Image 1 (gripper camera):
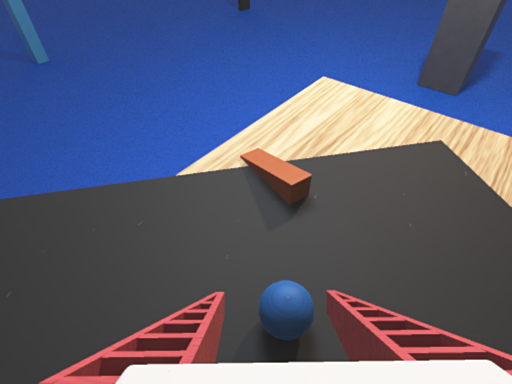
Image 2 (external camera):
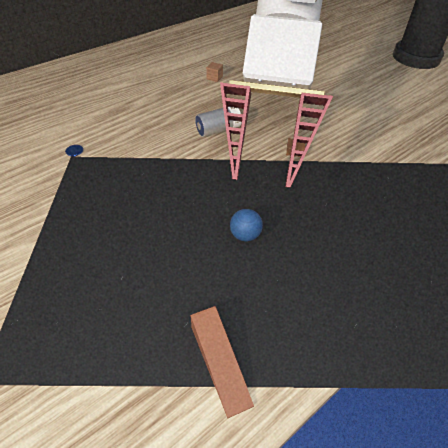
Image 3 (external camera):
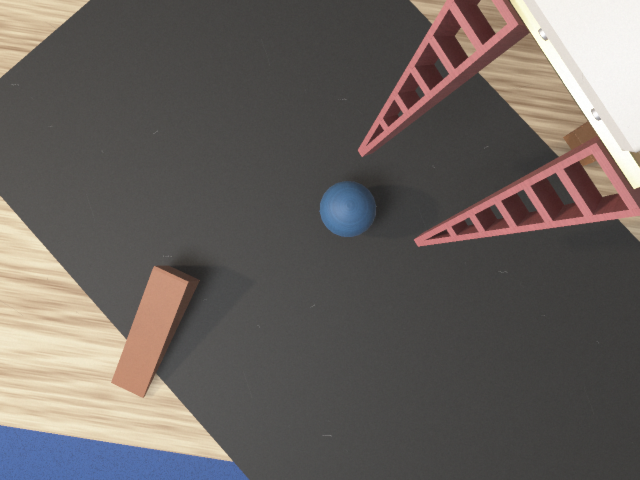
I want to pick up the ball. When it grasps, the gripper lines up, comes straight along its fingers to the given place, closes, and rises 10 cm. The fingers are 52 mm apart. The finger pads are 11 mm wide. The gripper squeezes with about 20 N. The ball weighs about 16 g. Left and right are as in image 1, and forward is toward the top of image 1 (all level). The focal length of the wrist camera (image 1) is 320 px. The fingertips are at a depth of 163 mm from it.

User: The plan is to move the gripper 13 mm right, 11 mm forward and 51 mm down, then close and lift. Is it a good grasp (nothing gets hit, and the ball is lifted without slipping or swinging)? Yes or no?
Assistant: Yes
